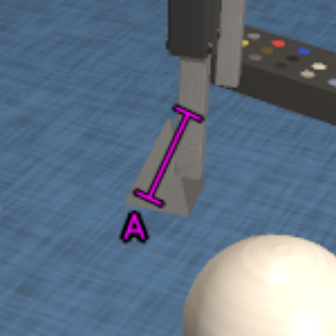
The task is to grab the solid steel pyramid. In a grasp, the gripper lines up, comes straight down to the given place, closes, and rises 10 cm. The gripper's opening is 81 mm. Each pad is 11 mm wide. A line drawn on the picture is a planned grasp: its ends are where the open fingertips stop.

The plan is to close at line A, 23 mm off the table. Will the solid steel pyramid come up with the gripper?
Yes
